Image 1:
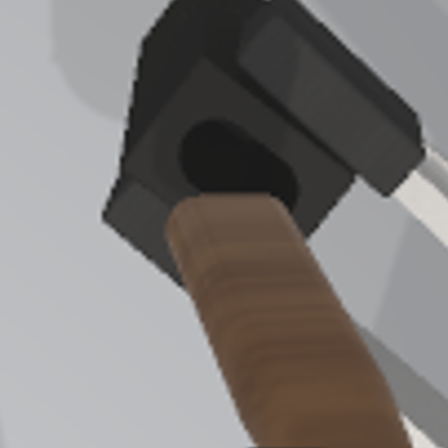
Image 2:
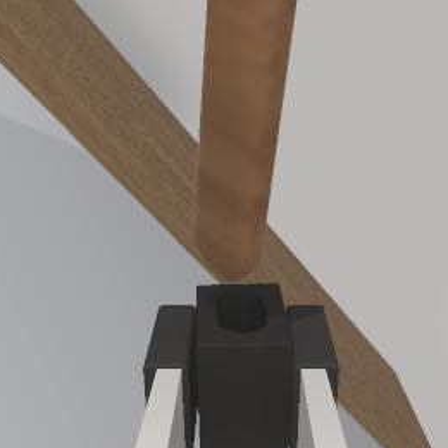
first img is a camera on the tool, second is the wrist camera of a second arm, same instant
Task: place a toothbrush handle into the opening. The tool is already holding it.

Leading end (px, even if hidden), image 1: [223, 216]
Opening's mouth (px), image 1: [239, 174]
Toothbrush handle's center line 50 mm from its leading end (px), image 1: [320, 414]
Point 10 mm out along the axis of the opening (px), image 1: [239, 201]
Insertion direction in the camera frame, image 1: [-0.09, -0.49, 0.87]
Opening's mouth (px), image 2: [241, 311]
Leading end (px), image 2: [224, 268]
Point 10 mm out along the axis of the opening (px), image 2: [241, 261]
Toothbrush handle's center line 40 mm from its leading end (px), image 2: [248, 30]
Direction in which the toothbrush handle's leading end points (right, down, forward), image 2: [-0.10, 0.77, 0.63]
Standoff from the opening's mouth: 8.6 mm
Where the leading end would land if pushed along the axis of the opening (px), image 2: [225, 311]
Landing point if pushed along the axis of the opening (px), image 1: [223, 192]
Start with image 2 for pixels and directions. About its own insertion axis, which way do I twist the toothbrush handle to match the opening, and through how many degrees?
Clockwise, through 37 degrees.
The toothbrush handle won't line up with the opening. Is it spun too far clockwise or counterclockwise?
It's spun 37° too far counterclockwise.
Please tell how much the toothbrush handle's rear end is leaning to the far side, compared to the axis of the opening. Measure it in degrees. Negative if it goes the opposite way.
-9
